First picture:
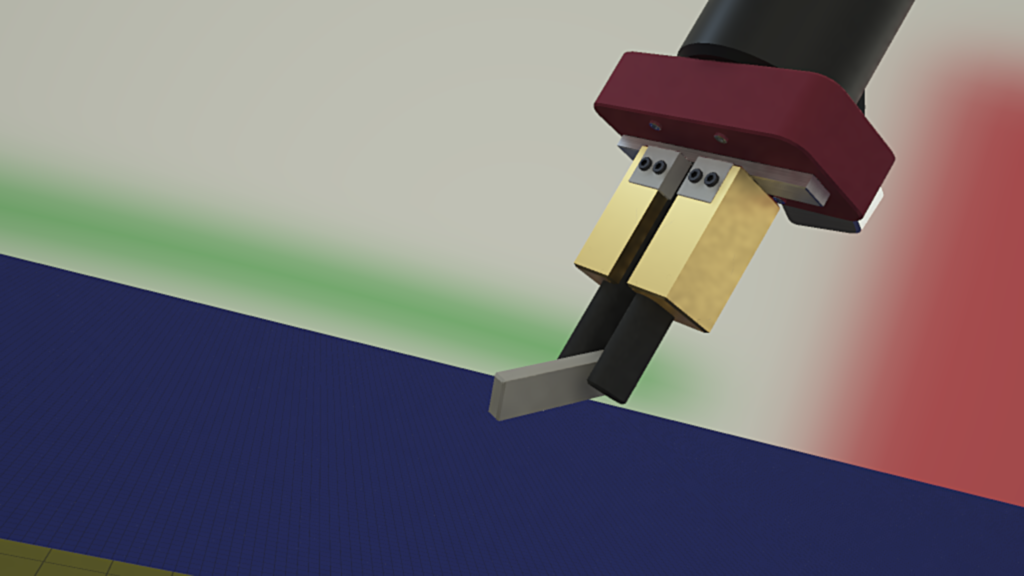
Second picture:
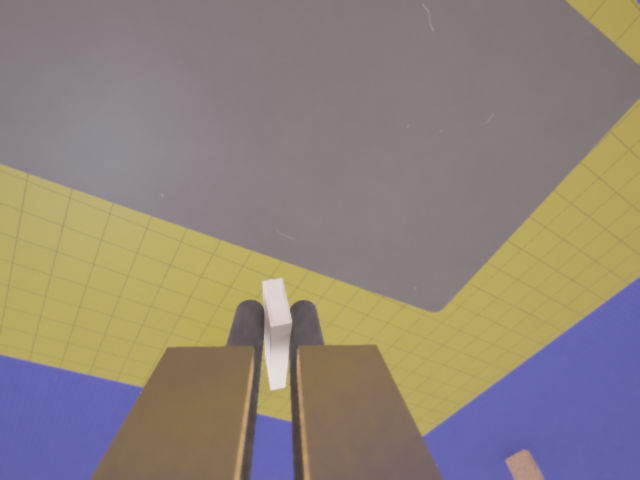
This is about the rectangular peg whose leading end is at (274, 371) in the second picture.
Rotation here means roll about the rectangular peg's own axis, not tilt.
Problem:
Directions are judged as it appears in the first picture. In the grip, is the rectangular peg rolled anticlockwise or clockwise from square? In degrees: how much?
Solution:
clockwise, 11°

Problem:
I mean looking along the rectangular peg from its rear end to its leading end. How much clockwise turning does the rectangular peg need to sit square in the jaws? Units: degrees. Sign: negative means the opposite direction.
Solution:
+11

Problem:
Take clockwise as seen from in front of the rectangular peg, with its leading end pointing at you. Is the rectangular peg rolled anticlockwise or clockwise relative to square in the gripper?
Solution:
clockwise
